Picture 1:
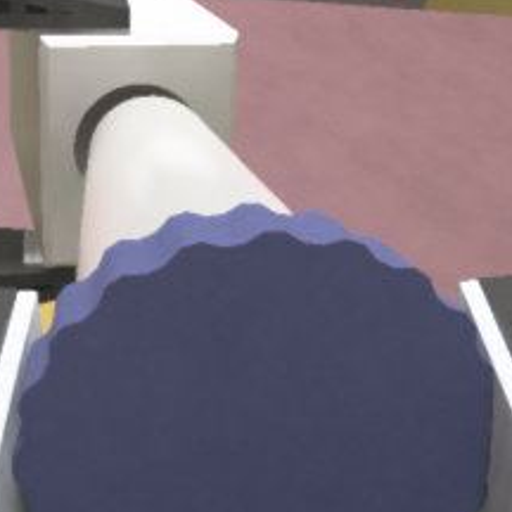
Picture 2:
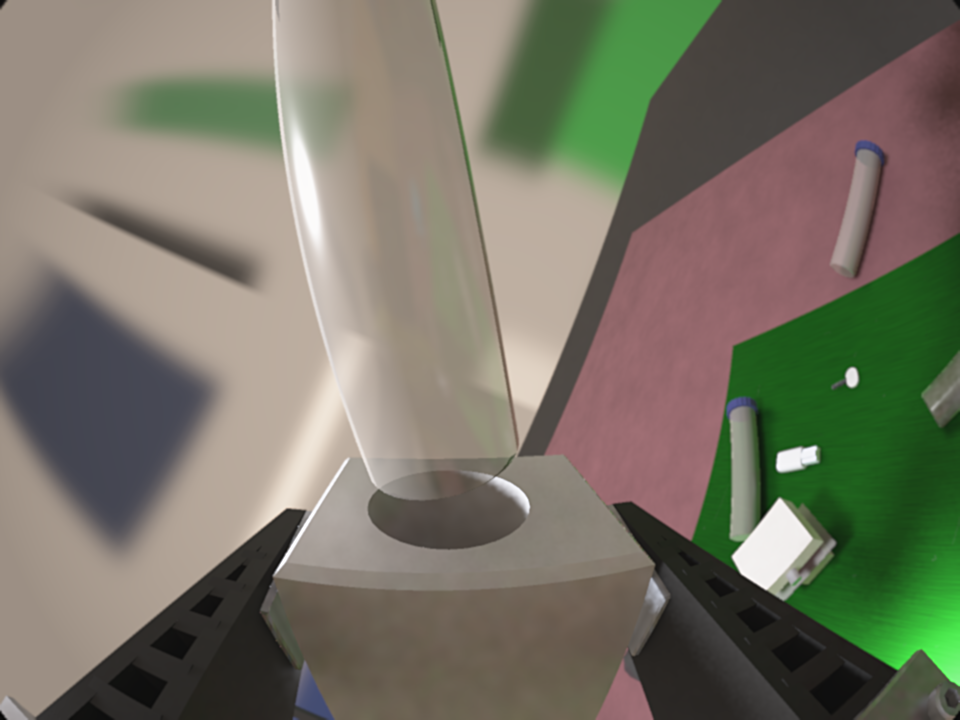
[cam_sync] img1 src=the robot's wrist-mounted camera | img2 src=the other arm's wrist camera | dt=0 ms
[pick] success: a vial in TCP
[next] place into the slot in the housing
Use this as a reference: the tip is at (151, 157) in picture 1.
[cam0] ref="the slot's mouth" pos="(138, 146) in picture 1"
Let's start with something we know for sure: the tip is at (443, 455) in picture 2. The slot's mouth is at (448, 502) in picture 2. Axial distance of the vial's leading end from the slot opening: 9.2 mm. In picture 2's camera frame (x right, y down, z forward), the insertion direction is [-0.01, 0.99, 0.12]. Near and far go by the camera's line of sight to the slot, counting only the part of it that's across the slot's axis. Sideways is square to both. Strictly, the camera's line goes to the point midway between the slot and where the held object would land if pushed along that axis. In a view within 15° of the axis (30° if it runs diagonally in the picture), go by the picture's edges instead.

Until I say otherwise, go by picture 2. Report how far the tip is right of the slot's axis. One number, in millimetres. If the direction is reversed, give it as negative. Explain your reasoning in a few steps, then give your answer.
Tip at (443, 455), slot at (448, 502)
Gap along the axis ≈ 9.2 mm
Pushed straight in, it lands at (444, 500)
Its miss has a component of 3.4 px left
Scale that way ≈ 5.44 px/mm
Offset = 3.4 / 5.44 = 0.6 mm
Answer: -0.6
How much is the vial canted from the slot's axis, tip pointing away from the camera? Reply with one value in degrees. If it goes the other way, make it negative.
10
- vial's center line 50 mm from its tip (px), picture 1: (168, 206)
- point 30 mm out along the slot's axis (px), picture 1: (171, 198)
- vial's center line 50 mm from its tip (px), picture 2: (376, 159)
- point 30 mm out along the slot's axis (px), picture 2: (446, 337)
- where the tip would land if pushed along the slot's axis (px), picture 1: (141, 143)
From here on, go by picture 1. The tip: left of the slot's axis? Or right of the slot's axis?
right
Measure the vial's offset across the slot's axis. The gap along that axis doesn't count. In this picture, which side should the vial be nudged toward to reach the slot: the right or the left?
It should be nudged toward the left.
